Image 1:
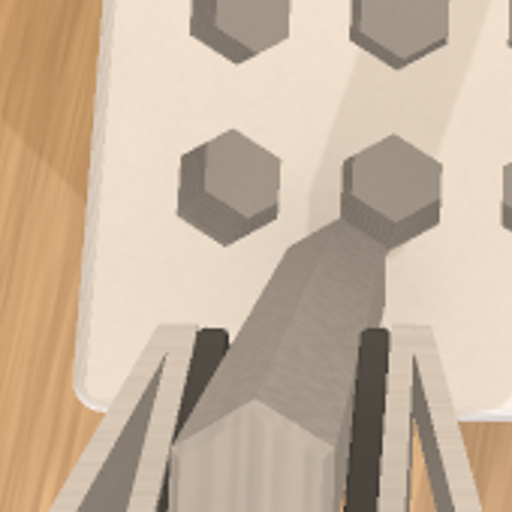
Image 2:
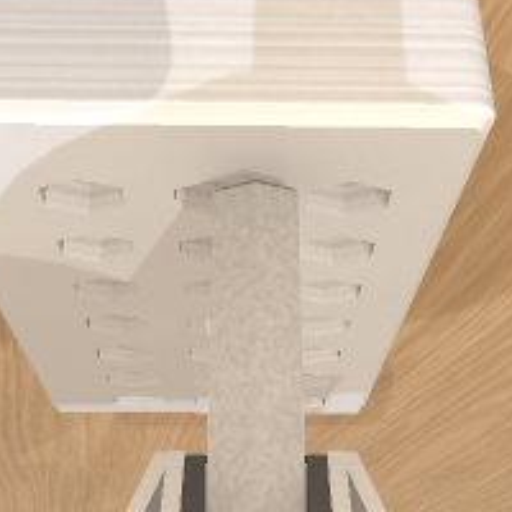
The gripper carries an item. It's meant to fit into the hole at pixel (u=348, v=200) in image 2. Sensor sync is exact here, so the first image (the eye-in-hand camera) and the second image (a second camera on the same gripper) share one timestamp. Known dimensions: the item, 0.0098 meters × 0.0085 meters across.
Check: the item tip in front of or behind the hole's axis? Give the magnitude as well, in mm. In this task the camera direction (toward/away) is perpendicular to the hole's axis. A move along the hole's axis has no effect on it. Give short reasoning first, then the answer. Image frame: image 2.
Image 2: tip at (256, 195), hole at (348, 200)
Image 1: tip at (337, 275), hole at (229, 187)
Let g be the gap along the axis, d the offset away from image 2's camera, and s the offset to the right in image 2
s ≈ -9.8 mm
In image 2 it looks -0.7 mm out along the axis: 0.93 g + 0.37 d + 0.02 s = -0.7
In image 1 it looks -1.3 mm out along the axis: 0.25 g - 0.67 d + 0.7 s = -1.3
Solving: g = 2.4 mm, d = -7.4 mm
So: 7.4 mm in front
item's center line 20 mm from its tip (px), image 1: (308, 349)
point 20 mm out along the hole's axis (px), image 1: (177, 239)
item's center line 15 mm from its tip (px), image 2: (256, 349)
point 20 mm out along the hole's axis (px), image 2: (359, 397)
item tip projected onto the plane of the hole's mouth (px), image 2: (256, 174)
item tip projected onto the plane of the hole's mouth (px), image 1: (339, 268)
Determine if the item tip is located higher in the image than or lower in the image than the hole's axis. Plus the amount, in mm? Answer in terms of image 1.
7.1 mm lower
